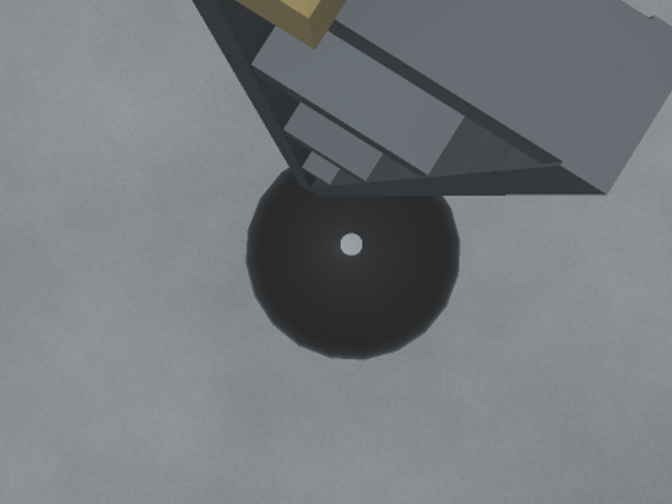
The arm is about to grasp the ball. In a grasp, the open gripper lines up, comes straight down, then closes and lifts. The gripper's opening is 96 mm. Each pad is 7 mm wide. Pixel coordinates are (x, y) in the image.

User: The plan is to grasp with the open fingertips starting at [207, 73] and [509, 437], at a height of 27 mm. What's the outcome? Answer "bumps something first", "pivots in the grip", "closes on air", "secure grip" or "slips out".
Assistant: secure grip
